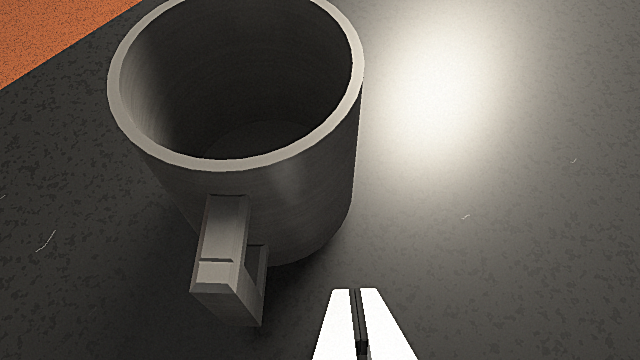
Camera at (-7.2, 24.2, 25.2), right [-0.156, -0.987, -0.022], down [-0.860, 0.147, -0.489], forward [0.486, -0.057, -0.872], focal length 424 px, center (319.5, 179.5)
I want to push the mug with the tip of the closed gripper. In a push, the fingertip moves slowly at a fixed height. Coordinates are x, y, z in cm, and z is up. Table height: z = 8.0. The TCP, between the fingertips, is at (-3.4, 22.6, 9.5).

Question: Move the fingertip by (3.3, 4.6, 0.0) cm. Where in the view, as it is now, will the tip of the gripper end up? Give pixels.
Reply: (225, 231)

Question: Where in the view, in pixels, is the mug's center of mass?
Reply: (257, 159)

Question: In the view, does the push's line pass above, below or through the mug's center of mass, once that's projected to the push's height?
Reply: Below it

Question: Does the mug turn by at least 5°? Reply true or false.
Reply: true
